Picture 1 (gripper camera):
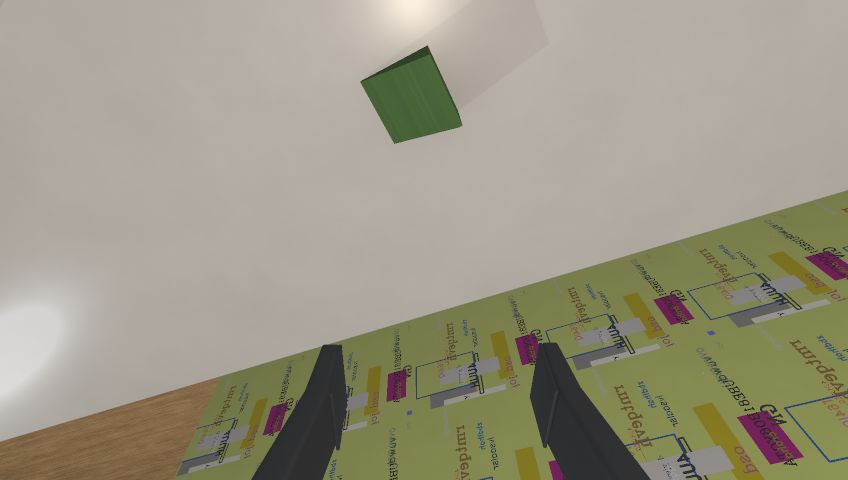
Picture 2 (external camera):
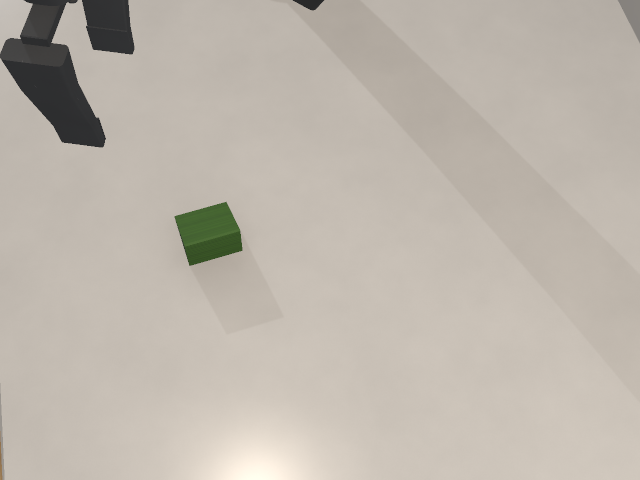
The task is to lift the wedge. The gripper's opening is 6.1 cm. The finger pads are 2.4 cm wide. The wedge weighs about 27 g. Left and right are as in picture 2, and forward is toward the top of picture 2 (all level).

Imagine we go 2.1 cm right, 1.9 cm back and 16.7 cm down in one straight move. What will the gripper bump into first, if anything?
The wedge
